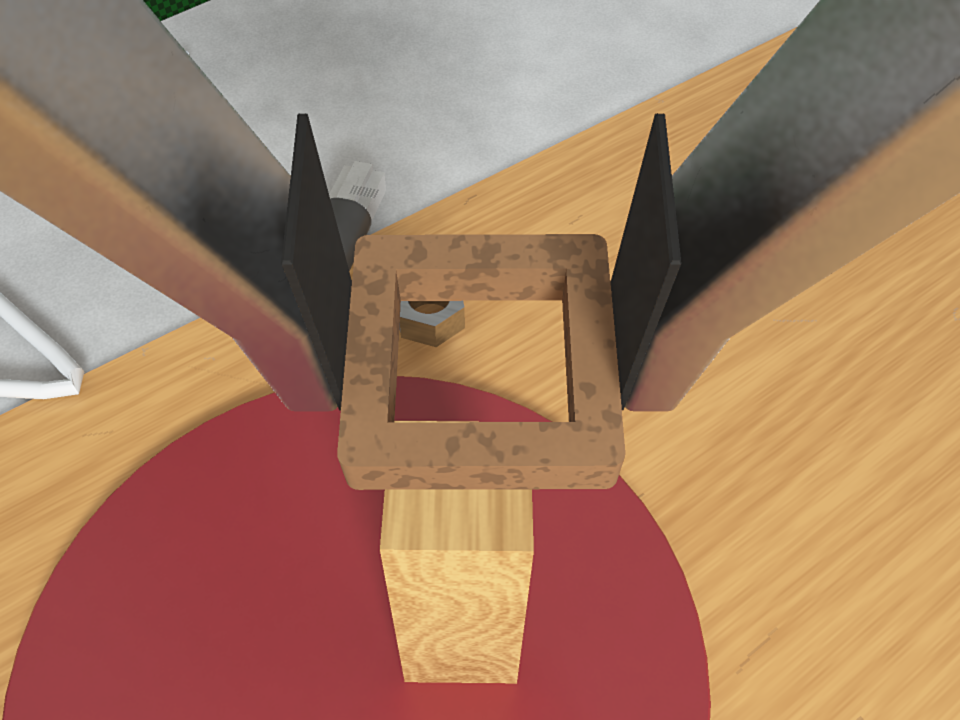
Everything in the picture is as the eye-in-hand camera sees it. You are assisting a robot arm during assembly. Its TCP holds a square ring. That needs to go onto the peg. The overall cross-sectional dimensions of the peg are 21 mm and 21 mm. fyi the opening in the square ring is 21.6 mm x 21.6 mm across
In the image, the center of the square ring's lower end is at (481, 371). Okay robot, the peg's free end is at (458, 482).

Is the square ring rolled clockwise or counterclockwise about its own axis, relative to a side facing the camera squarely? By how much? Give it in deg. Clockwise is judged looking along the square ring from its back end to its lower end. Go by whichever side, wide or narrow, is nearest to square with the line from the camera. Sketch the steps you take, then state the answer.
Across its lower end, its midline runs from (354, 371) to (608, 370)
Square to the camera, that would run from (354, 372) to (608, 369)
So it's rolled about 1° clockwise
Answer: clockwise, 1°
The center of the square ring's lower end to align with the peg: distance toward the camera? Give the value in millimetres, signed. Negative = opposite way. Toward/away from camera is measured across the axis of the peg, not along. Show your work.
Lower end at (481, 371), peg at (458, 482)
Gap along the axis ≈ 21.2 mm
Pushed straight on, it lands at (480, 456)
Its miss has a component of 25.8 px away from the camera
Scale that way ≈ 5.99 px/mm
Offset = 25.8 / 5.99 = 4.3 mm
Answer: 4.3
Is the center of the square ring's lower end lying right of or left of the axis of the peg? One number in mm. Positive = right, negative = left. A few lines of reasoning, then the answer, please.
Lower end at (481, 371), peg at (458, 482)
Gap along the axis ≈ 21.2 mm
Pushed straight on, it lands at (480, 456)
Its miss has a component of 21.7 px right
Scale that way ≈ 6.88 px/mm
Offset = 21.7 / 6.88 = 3.2 mm
Answer: 3.2
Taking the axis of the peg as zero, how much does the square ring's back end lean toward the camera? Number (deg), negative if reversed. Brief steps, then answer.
If it were straight, the square ring would be seen about 36° from end-on
It's seen about 29° from end-on
Its back end leans 36 - 29 = 7° toward the camera, so its lower end points away from the camera
Answer: 7
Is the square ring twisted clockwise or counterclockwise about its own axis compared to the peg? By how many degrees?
counterclockwise, 1°
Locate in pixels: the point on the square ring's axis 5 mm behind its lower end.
(481, 351)
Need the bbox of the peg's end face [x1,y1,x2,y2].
[379, 420, 533, 551]
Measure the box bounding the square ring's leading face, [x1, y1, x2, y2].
[345, 267, 618, 490]
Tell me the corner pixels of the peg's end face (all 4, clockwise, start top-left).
(390, 420), (529, 422), (533, 551), (379, 549)
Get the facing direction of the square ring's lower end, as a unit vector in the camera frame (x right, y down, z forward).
[0.01, 0.50, 0.87]
